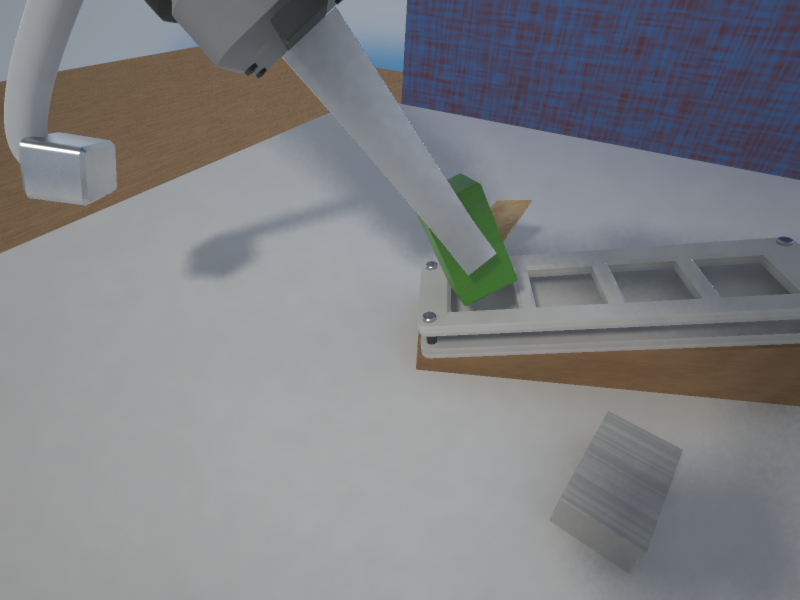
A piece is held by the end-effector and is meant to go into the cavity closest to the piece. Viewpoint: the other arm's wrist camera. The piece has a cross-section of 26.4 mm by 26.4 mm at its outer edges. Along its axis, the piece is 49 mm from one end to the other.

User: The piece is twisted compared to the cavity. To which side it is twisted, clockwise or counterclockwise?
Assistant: Counterclockwise

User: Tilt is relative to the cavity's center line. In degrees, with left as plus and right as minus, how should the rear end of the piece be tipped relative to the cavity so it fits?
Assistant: -18°

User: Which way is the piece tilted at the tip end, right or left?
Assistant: Right

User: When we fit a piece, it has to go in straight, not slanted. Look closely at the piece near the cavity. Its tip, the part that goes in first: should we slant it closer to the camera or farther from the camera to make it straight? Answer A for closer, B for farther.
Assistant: B

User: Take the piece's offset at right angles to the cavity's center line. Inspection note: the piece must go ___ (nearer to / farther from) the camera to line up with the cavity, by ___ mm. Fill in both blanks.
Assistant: Farther from, 4.2 mm

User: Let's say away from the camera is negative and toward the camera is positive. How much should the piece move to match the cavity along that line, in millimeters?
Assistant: -4.2 mm
